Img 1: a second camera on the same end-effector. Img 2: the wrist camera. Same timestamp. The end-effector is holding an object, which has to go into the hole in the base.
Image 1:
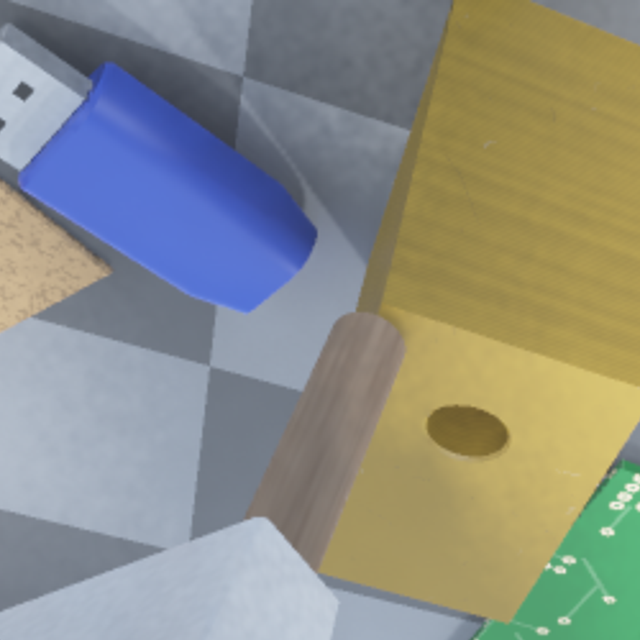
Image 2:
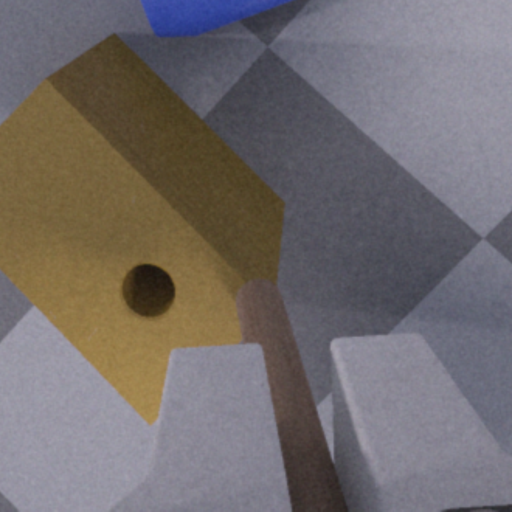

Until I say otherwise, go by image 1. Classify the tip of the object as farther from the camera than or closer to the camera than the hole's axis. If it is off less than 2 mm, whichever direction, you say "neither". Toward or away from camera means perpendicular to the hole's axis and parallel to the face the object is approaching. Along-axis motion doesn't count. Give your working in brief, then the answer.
Image 1: tip at [368, 342], hole at [466, 434]
Image 2: tip at [259, 301], hole at [148, 291]
Let g be the gap along the axis, d the offset away from image 1's camera, and s the offset to the right in image 1
s ≈ -9.3 mm
In image 1 it looks -5.5 mm out along the axis: 0.79 g + 0.61 d + 0.03 s = -5.5
In image 2 it looks 13.2 mm across the axis (right is positive): -0.97 d - 0.26 s = 13.2
Solving: g = 2.0 mm, d = -11.1 mm
So: Closer

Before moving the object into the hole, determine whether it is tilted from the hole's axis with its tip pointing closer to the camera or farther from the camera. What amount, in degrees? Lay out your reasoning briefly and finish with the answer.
If it were straight, the object would be seen about 50° from end-on
It's seen about 43° from end-on
Its rear end leans 50 - 43 = 7° closer to the camera, so its tip points farther from the camera
So: Farther, 7°

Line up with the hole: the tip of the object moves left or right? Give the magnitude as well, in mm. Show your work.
Tip at [368, 342], hole at [466, 434]
Gap along the axis ≈ 2.0 mm
Pushed straight in, it lands at [373, 323]
Its miss has a component of 114.1 px left
Scale that way ≈ 12.25 px/mm
Offset = 114.1 / 12.25 = 9.3 mm
So: Right, 9.3 mm

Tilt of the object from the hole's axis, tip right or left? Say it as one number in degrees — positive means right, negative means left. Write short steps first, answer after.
Tip at [368, 342]
20 mm back along its center line: [290, 523]
If it were straight, that would be at [317, 552]
The difference has a component of 30.7 px left
At about 14.69 px/mm, that's 30.7 / 14.69 = 2.1 mm
Its rear end leans asin(2.1 / 20) = 6° that way, so its tip points right
So: 6

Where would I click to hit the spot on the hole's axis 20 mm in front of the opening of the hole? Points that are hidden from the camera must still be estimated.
[430, 629]

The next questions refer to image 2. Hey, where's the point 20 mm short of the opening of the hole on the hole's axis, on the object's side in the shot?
[115, 368]

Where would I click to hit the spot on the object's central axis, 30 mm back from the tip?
[293, 441]

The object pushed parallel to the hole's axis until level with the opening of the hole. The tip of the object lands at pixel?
[260, 295]

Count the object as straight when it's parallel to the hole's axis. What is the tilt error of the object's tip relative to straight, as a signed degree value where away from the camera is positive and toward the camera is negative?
+3°

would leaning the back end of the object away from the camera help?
yes
